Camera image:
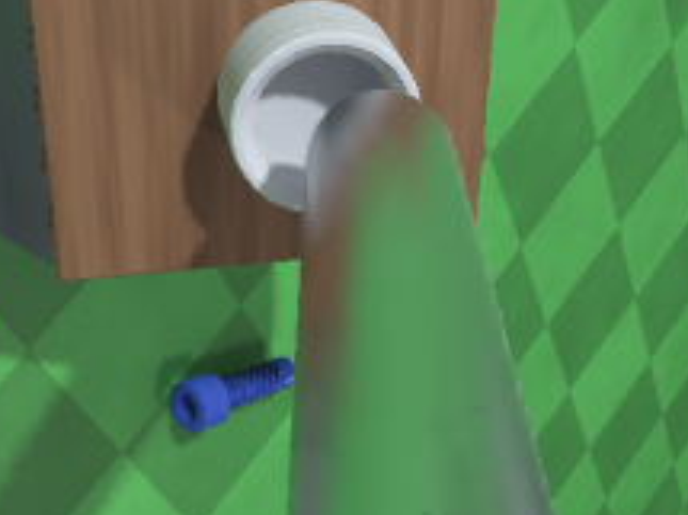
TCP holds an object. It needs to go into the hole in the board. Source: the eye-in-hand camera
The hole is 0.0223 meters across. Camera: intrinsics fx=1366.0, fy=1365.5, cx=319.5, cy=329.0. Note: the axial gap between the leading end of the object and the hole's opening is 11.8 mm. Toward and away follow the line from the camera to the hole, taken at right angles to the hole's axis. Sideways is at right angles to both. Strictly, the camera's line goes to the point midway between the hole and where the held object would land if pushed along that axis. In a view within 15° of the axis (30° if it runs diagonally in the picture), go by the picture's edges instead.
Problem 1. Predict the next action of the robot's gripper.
Swing the object's tail end 7 deg right and 13 deg to the far side, pivoting on its leading end. Shift the object 4.6 mm left and 2.8 mm to the near side. Then slide it straight in.
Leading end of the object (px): [380, 163]
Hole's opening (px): [327, 127]
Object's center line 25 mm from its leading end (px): [387, 224]
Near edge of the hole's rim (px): [296, 66]
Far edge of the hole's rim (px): [356, 184]
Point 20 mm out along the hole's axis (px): [356, 189]
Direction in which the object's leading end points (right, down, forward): [0.01, -0.42, 0.91]
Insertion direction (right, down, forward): [-0.20, -0.54, 0.82]
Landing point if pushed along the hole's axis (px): [362, 128]
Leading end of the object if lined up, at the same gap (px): [344, 162]
